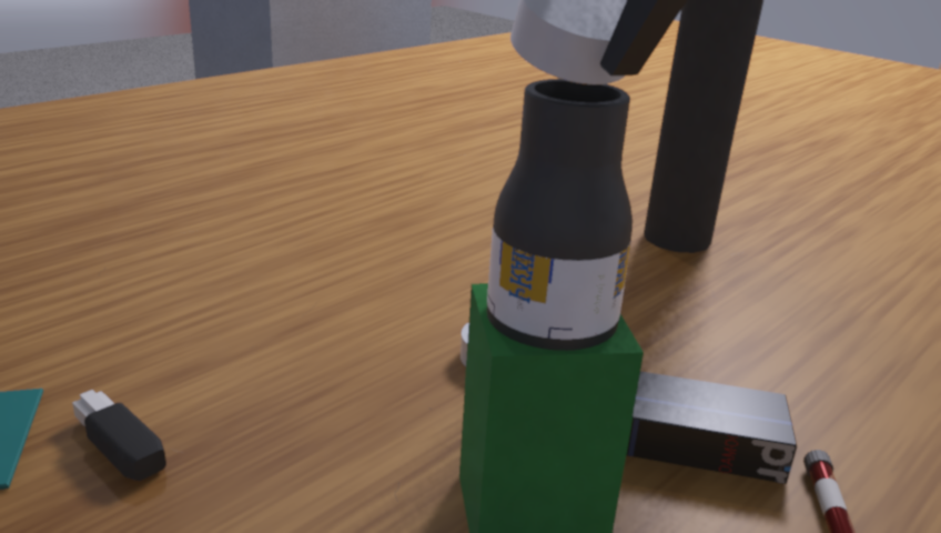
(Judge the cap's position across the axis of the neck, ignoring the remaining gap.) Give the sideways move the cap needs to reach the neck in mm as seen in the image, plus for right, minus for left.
+3 mm
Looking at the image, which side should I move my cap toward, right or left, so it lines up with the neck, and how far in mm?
Right, 3 mm
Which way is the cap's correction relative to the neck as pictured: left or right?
Right
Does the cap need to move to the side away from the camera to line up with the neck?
Yes
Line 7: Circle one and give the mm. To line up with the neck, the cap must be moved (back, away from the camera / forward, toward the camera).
Back, away from the camera, 3 mm
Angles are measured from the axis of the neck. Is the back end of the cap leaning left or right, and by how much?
Right, 11°
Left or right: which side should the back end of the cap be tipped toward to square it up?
Left
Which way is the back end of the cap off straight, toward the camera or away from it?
Toward the camera, by 15°.
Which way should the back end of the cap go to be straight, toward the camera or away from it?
Away from the camera, by 15°.
